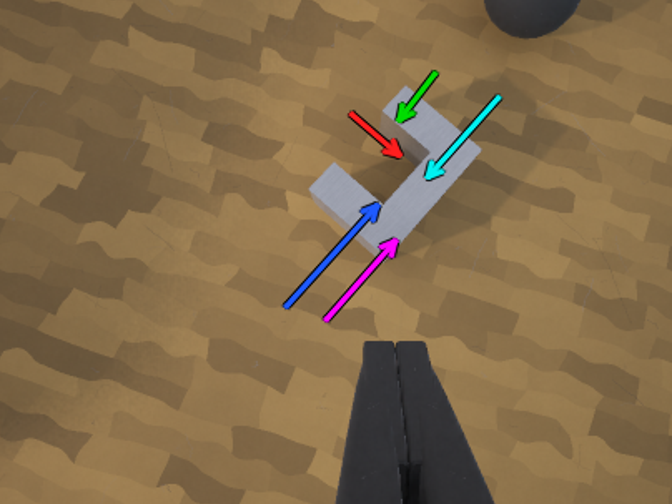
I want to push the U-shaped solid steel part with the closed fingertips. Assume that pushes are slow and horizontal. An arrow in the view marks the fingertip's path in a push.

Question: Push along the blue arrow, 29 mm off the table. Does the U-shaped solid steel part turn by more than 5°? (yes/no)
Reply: no
